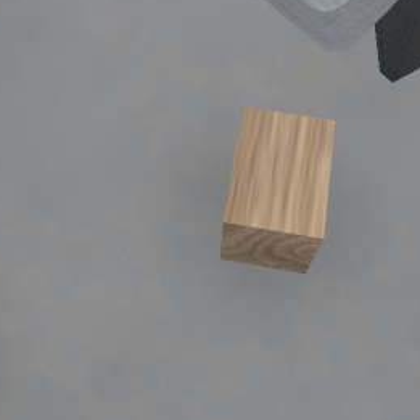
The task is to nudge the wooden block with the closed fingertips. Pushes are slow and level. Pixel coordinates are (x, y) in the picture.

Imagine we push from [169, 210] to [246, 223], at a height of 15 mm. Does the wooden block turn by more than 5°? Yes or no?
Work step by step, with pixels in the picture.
In the picture, it goes mostly right.
The center of mass is at [275, 192]. Projected to the push's height, it's at [273, 199].
The push's line passes below the center of mass.
Pushing right, below the center of mass, turns it counterclockwise.
Answer: Yes
